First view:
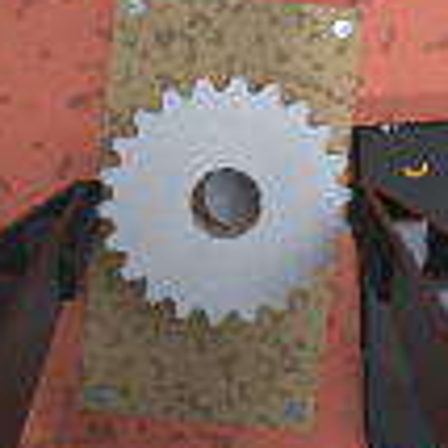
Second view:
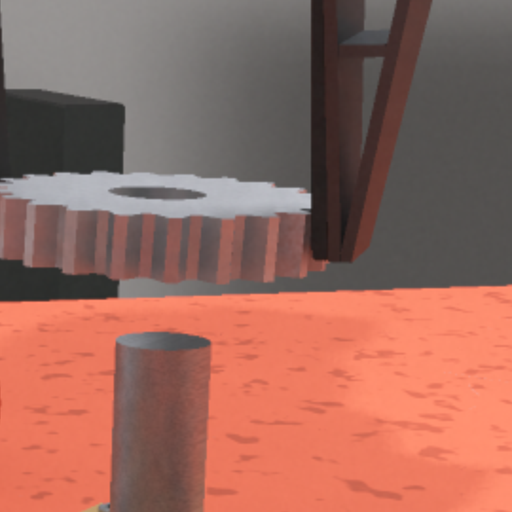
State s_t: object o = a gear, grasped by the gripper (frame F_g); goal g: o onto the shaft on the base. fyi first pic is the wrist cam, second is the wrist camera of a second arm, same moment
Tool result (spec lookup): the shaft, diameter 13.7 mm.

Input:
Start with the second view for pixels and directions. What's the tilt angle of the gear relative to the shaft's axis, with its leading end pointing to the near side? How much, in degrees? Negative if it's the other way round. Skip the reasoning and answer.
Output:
-1.1
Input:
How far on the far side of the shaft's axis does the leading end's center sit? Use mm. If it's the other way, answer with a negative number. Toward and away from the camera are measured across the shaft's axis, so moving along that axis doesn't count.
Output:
+3.1
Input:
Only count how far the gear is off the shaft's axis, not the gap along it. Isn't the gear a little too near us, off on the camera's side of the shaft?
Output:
No
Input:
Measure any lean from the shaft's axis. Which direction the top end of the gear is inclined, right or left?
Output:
It is inclined to the right.
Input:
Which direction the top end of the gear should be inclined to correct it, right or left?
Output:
It should be inclined to the left.
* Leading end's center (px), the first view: [223, 195]
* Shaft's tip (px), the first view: [236, 195]
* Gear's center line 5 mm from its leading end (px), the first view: [225, 200]
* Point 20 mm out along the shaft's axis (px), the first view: [240, 213]
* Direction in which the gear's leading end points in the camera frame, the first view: [-0.06, -0.02, 1.00]
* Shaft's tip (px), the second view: [163, 340]
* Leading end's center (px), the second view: [152, 252]
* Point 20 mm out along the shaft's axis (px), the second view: [169, 204]
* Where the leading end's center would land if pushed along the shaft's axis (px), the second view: [149, 336]
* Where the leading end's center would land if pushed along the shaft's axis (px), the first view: [222, 185]
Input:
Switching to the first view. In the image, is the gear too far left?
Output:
Yes
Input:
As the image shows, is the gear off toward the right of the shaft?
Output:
No
